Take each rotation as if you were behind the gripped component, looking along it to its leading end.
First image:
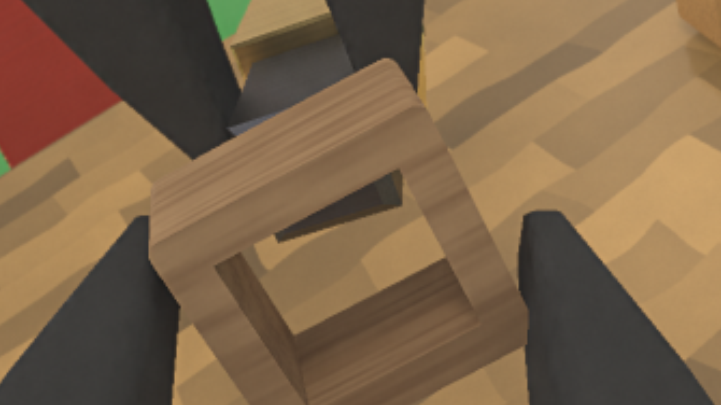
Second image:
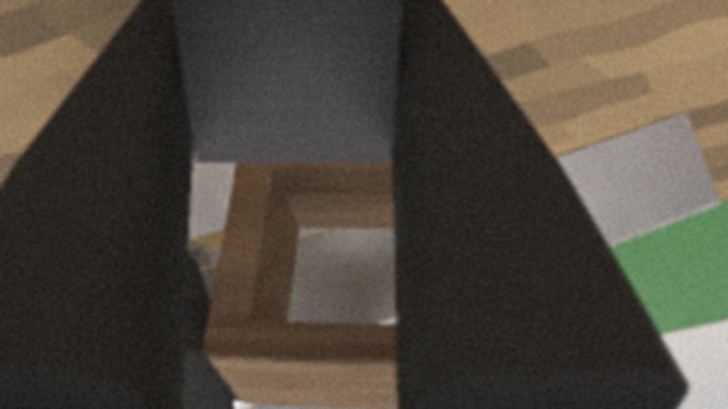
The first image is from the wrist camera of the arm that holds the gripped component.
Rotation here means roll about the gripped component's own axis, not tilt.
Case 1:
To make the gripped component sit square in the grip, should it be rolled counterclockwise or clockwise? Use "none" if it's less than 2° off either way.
clockwise
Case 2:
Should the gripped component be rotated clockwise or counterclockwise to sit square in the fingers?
clockwise
